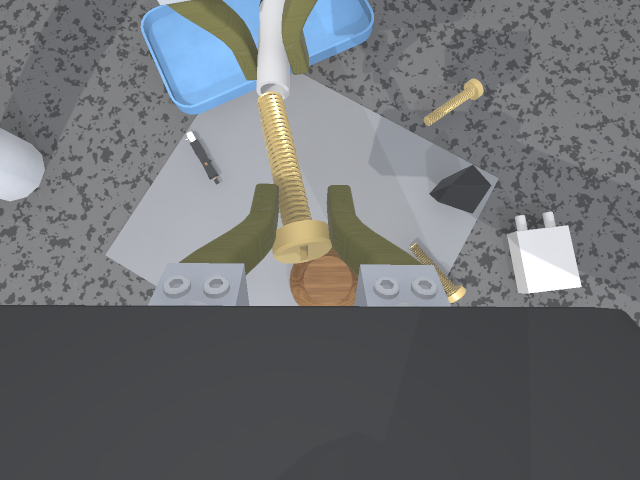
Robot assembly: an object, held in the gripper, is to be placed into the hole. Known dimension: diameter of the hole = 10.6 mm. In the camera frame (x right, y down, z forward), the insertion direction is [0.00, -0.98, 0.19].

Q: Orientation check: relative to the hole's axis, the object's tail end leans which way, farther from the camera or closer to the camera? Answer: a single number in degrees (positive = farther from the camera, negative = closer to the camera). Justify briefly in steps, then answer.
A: If it were straight, the object would be seen about 58° from end-on
It's seen about 46° from end-on
Its tail end leans 58 - 46 = 12° closer to the camera, so its tip points farther from the camera
Answer: -12
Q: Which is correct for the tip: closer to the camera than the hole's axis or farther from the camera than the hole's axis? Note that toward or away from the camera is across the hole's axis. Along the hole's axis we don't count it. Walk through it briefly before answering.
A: Tip at x=270, y=100, hole at x=273, y=91
Gap along the axis ≈ 12.8 mm
Pushed straight in, it lands at x=271, y=70
Its miss has a component of 20.9 px closer to the camera
Scale that way ≈ 1.58 px/mm
Offset = 20.9 / 1.58 = 13.2 mm
Answer: closer
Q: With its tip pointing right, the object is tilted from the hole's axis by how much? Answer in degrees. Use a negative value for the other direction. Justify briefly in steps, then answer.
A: Tip at x=270, y=100
50 mm back along its center line: x=296, y=219
If it were straight, that would be at x=265, y=231
The difference has a component of 29.1 px right
At about 3.01 px/mm, that's 29.1 / 3.01 = 9.7 mm
Its tail end leans asin(9.7 / 50) = 11° that way, so its tip points left
Answer: -11
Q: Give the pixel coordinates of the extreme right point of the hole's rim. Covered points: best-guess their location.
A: x=285, y=92
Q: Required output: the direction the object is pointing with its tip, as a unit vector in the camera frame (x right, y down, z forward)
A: [-0.22, -0.91, 0.36]
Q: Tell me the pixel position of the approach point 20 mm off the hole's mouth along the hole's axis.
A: x=271, y=135
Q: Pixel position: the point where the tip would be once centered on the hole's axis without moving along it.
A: x=272, y=119
